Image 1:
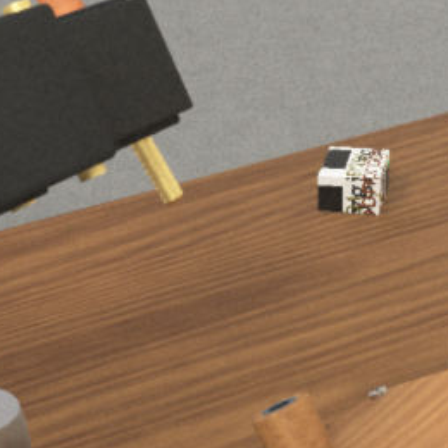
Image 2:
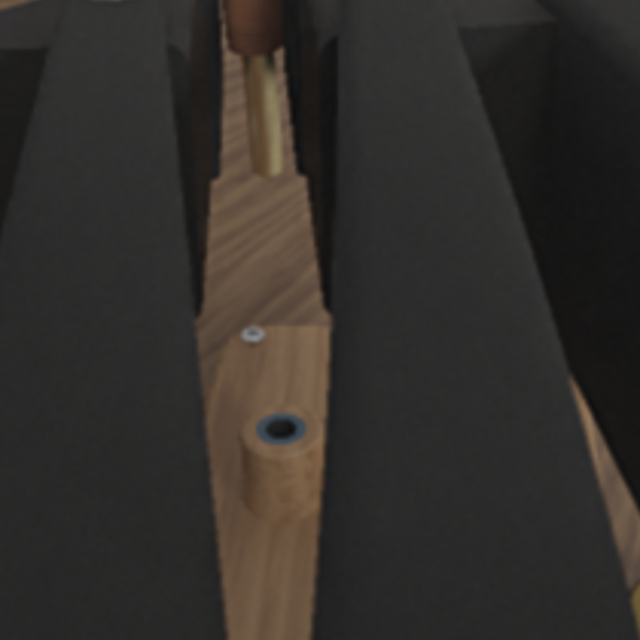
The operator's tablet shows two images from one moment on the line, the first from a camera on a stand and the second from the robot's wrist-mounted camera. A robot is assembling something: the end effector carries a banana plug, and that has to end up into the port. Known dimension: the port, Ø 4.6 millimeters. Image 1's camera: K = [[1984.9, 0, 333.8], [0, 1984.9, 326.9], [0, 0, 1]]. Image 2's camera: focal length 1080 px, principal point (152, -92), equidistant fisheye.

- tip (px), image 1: (175, 201)
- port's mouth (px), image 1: (279, 406)
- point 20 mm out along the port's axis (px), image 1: (233, 311)
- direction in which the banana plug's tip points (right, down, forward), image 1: [0.48, 0.85, 0.21]
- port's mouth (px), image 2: (281, 429)
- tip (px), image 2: (267, 171)
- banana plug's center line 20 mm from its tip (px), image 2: (255, 27)
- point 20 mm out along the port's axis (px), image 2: (277, 319)
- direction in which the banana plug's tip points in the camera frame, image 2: [0.12, 0.94, 0.31]
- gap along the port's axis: 43.1 mm
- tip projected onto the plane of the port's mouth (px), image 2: (277, 431)
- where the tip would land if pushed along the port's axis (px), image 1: (275, 407)

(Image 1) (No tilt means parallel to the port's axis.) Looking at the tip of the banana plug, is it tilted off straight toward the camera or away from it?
Away

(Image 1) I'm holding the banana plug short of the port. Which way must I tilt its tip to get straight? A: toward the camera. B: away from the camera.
A

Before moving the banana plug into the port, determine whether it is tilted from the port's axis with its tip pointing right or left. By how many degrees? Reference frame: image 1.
right, 4.2°

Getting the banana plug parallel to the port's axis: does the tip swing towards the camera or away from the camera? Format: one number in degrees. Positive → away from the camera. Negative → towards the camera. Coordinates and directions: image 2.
-4.9

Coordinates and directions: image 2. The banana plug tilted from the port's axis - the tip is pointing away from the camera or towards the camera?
away
